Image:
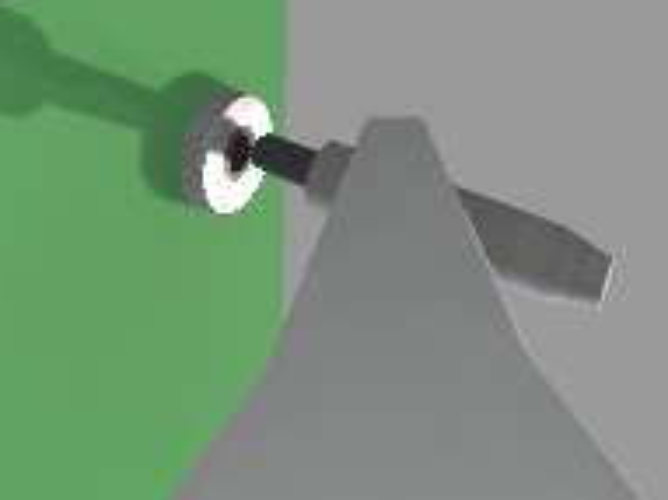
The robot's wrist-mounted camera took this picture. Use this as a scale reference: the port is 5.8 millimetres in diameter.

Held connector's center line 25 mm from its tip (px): (410, 208)
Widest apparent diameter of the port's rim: 40 px
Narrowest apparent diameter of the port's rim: 20 px
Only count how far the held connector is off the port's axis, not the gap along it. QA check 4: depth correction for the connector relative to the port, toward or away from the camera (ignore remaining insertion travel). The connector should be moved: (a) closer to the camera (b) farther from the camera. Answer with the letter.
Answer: a
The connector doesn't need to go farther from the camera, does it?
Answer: No, it doesn't.
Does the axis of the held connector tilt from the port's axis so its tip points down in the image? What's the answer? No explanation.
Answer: No
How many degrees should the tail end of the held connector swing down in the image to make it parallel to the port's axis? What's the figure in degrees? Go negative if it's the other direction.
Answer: -6
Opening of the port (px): (239, 153)
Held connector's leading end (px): (257, 148)
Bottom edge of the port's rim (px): (234, 173)
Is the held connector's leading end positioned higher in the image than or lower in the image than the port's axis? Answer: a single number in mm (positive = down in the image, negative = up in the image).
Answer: -1.3
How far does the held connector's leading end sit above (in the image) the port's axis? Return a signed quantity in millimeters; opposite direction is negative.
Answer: 1.3
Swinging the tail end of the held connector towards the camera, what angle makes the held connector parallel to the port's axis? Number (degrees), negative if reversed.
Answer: 4
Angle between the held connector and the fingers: 66°
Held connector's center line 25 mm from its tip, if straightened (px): (412, 187)
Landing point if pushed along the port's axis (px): (250, 146)
